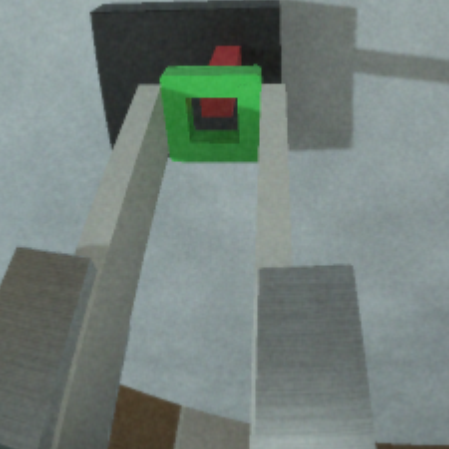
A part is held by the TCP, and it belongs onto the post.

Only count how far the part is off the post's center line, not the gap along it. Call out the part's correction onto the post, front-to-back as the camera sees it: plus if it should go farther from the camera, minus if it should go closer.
-2 mm
